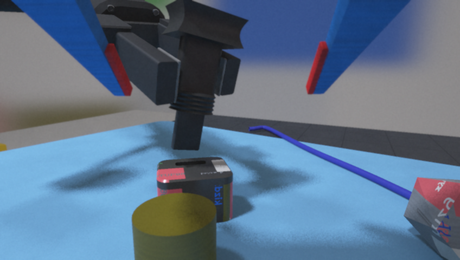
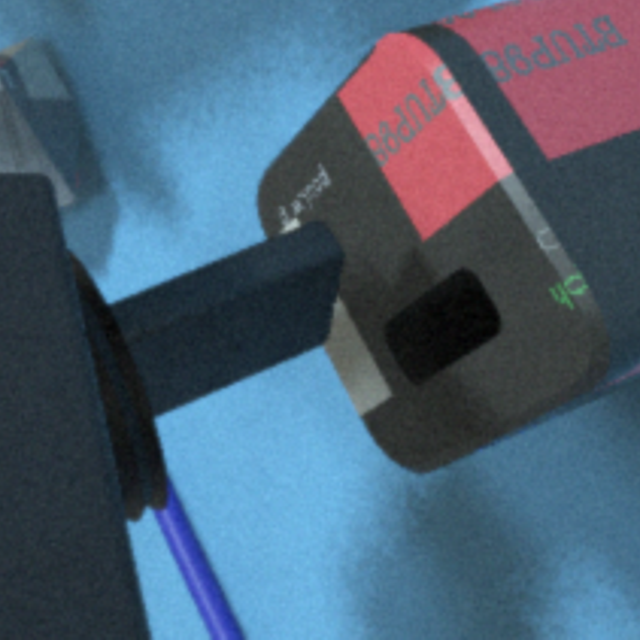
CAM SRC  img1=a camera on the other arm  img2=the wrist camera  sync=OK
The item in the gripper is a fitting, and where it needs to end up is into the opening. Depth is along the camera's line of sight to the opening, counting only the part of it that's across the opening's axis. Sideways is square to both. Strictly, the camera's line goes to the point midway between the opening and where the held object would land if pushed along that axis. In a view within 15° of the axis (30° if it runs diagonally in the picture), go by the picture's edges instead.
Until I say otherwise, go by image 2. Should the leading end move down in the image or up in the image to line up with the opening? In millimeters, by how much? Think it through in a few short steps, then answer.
Leading end at (324, 282), opening at (439, 328)
Gap along the axis ≈ 11.8 mm
Pushed straight in, it lands at (418, 248)
Its miss has a component of 82.7 px up in the image
Scale that way ≈ 10.67 px/mm
Offset = 82.7 / 10.67 = 7.8 mm
So: 7.8 mm down
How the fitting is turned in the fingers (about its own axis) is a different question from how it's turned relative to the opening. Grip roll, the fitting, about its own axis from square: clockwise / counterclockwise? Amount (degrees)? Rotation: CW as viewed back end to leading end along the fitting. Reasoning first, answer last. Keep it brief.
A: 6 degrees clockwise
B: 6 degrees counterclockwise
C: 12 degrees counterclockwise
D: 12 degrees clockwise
Across its leading end, its midline runs from (312, 265) to (336, 299)
Square in the fingers, that would run from (311, 267) to (336, 297)
So it's rolled about 12° clockwise
So: D
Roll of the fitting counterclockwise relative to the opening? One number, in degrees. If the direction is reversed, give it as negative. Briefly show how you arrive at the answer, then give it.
Across its leading end, its midline runs from (312, 265) to (336, 299)
Matched to the opening, that would run from (313, 262) to (335, 302)
So it's rolled about 17° counterclockwise
So: 17
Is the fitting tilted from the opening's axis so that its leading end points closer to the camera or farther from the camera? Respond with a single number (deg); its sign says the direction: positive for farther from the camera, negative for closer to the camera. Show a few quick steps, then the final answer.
If it were straight, the fitting would be seen about 59° from end-on
It's seen about 69° from end-on
Its back end leans 69 - 59 = 10° farther from the camera, so its leading end points closer to the camera
So: -10
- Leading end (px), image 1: (185, 149)
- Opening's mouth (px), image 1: (190, 163)
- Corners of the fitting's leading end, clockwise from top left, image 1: (170, 147), (196, 148), (198, 150), (173, 149)
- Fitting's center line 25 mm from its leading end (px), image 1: (191, 108)
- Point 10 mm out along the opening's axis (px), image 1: (190, 148)
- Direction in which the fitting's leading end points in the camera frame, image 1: [-0.18, 0.97, 0.16]
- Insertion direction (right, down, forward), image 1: [-0.01, 0.98, 0.22]
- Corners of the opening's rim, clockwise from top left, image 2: (378, 328), (468, 260), (509, 328), (412, 390)
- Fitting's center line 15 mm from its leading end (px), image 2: (188, 339)
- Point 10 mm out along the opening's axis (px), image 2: (359, 359)
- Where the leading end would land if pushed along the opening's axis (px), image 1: (185, 167)
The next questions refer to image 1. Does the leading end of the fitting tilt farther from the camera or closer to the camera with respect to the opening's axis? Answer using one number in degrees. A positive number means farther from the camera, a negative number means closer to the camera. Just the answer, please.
-2
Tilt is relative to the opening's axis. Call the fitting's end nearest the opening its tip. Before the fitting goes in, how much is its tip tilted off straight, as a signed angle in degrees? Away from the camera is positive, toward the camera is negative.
-2°
